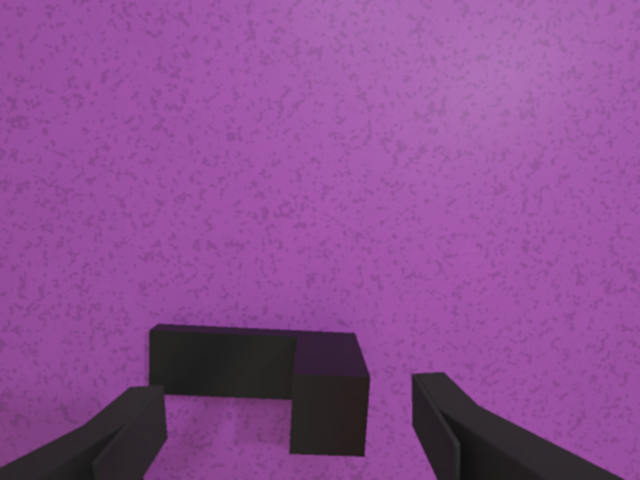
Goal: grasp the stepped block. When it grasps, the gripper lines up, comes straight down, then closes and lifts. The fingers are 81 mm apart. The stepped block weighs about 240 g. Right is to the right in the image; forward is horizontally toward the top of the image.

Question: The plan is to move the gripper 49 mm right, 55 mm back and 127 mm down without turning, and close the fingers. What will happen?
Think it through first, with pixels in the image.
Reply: Open fingertips: (313, 375) and (423, 370)
Their height above the table: 34 mm
Way in: a finger hits the stepped block at (312, 420).
Answer: A finger hits the stepped block on the way in.

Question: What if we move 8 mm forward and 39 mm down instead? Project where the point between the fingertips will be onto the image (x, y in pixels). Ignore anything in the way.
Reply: (295, 336)

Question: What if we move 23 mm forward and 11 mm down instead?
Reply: (290, 325)

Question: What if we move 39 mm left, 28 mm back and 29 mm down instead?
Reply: (202, 428)

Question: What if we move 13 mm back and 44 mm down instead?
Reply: (296, 376)

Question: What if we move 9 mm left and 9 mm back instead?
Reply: (261, 431)

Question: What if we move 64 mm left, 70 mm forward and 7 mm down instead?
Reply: (95, 193)
